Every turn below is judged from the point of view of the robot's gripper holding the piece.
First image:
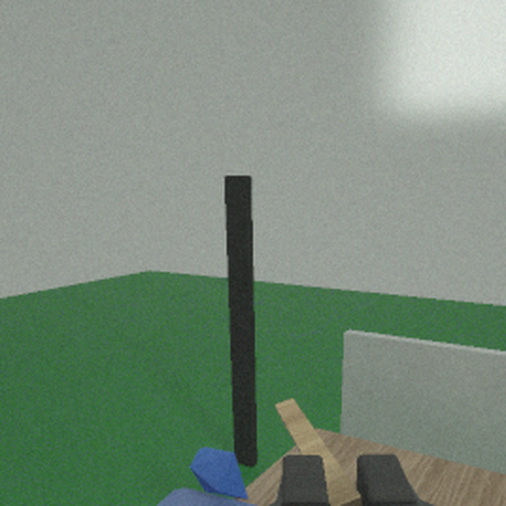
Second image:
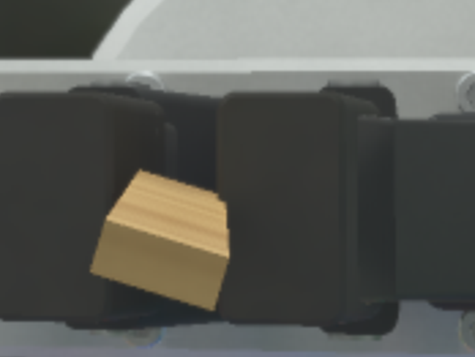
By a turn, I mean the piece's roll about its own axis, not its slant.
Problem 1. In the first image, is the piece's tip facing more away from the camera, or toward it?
Away

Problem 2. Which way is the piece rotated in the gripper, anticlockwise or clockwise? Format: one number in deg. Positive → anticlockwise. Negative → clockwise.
17

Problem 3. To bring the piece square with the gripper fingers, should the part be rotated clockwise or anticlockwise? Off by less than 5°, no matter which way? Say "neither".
Clockwise
